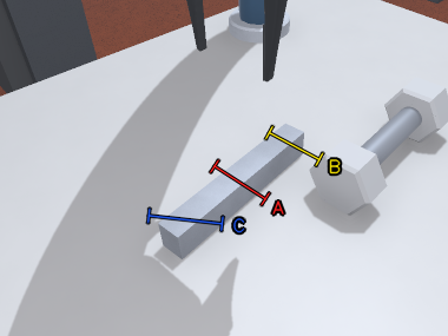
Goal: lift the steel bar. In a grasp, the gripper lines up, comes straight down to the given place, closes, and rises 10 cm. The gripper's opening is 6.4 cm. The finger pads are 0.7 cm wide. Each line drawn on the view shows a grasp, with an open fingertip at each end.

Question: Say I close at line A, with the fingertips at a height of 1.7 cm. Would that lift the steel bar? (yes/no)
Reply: yes
